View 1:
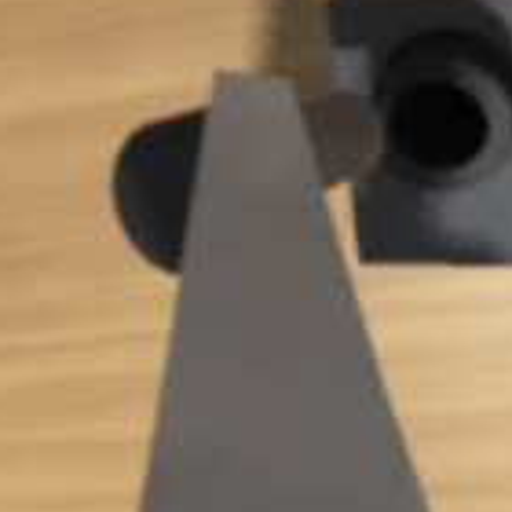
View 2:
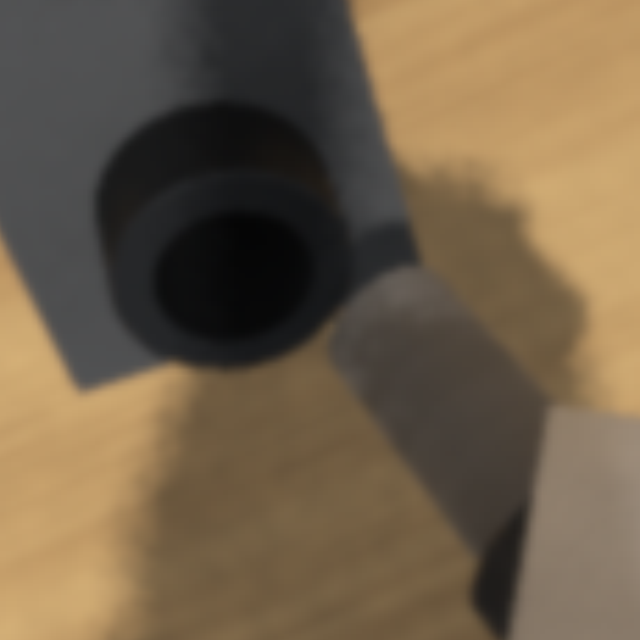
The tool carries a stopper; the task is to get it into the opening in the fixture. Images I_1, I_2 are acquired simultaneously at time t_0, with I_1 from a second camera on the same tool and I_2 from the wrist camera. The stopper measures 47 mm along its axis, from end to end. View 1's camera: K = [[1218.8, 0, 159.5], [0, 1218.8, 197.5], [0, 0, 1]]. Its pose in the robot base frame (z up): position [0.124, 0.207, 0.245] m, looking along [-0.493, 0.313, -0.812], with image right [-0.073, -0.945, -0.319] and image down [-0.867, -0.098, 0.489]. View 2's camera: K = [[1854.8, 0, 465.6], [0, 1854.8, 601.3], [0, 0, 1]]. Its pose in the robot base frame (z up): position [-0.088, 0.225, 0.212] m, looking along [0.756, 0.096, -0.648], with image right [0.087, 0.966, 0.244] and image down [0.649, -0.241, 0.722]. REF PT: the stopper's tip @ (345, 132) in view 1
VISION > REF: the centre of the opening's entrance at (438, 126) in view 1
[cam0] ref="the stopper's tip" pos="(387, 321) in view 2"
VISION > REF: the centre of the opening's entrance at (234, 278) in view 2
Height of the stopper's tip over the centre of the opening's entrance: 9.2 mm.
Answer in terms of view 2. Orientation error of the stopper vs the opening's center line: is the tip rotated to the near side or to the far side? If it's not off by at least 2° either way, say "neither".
near side
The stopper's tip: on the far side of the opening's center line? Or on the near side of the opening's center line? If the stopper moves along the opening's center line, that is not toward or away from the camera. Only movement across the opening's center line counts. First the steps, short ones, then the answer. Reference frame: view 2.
View 2: tip at (387, 321), opening at (234, 278)
View 1: tip at (345, 132), opening at (438, 126)
Let g be the gap along the axis, d the offset away from view 2's camera, and s the offset to the right in view 2
s ≈ 13.4 mm
In view 2 it looks 7.7 mm out along the axis: 0.62 g + 0.78 d - 0.04 s = 7.7
In view 1 it looks 5.0 mm out along the axis: 0.46 g - 0.85 d + 0.27 s = 5.0
Solving: g = 9.1 mm, d = 3.3 mm
So: far side
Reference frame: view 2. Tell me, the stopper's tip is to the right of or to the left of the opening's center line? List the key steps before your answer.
Tip at (387, 321), opening at (234, 278)
Gap along the axis ≈ 9.2 mm
Pushed straight in, it lands at (367, 265)
Its miss has a component of 131.5 px right
Scale that way ≈ 9.81 px/mm
Offset = 131.5 / 9.81 = 13.4 mm
So: right
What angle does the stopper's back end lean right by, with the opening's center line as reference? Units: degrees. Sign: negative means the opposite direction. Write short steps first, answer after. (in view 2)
Tip at (387, 321)
20 mm back along its center line: (500, 460)
If it were straight, that would be at (434, 455)
The difference has a component of 65.5 px right
At about 10.63 px/mm, that's 65.5 / 10.63 = 6.2 mm
Its back end leans asin(6.2 / 20) = 18° that way, so its tip points left
So: 18
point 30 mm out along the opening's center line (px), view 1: (411, 217)
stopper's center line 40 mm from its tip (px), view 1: (198, 190)
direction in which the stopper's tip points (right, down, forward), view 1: [0.62, -0.24, 0.75]
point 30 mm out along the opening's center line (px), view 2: (288, 479)
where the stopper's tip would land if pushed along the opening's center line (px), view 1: (356, 108)
